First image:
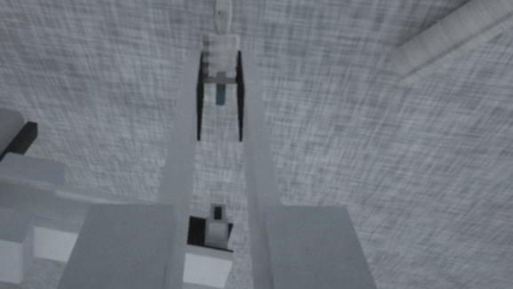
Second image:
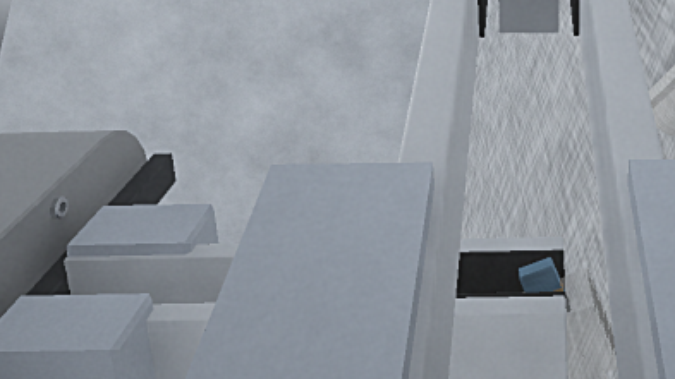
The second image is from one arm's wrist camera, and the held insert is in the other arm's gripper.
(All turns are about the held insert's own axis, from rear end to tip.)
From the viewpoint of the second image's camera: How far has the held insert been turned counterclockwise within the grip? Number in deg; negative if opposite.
5
